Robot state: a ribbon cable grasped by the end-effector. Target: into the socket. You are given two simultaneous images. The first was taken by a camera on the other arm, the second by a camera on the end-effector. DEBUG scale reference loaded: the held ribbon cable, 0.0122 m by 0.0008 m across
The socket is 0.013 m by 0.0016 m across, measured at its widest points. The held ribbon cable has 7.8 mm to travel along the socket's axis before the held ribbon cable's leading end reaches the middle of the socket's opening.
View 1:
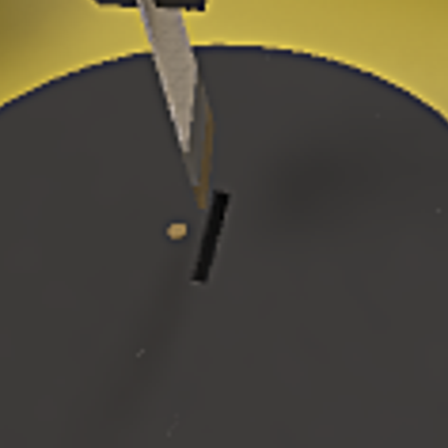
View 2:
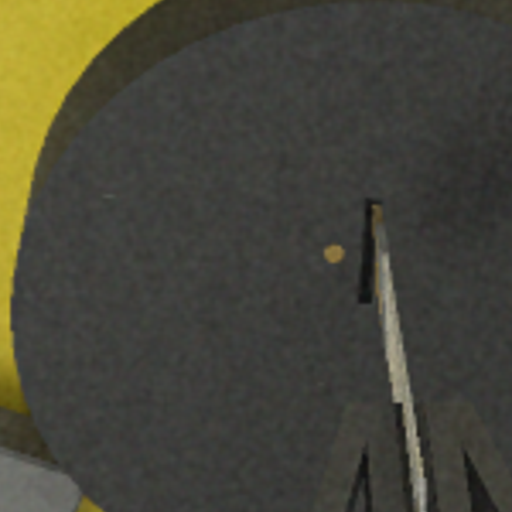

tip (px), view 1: (206, 166)
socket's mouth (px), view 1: (211, 235)
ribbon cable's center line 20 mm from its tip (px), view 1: (171, 47)
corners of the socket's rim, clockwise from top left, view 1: (216, 190), (229, 191), (206, 280), (192, 279)
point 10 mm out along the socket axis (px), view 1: (195, 181)
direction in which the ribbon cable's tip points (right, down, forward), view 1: [-0.02, 0.51, 0.86]
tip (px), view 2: (379, 257)
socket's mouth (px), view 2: (370, 253)
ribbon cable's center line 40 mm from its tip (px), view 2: (416, 492)
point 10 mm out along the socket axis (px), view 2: (377, 300)
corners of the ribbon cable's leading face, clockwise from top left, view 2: (372, 205), (380, 204), (386, 306), (378, 307)
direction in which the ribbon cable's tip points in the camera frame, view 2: [0.00, -0.50, 0.87]
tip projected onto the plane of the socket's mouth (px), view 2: (373, 221)
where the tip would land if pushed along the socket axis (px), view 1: (219, 208)

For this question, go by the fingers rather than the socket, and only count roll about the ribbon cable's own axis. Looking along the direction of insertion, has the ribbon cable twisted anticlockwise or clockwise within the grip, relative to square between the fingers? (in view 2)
anticlockwise

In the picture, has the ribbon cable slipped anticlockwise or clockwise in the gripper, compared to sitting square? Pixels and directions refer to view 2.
anticlockwise

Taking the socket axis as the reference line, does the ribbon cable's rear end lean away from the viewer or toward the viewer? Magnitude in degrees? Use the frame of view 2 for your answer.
0°

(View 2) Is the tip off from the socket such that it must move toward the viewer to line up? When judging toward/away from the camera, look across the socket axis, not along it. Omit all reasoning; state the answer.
no

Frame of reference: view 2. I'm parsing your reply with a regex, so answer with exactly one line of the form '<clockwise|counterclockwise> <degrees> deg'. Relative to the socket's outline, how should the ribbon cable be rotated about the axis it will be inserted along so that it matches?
clockwise 7 deg

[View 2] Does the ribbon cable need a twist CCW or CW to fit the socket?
It needs a 7° twist CW.

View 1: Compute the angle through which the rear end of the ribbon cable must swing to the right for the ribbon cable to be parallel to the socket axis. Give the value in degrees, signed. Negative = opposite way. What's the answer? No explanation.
0

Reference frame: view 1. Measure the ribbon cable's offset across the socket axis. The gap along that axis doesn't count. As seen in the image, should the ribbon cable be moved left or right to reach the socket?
Left

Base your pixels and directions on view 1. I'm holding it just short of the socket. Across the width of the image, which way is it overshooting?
To the right.
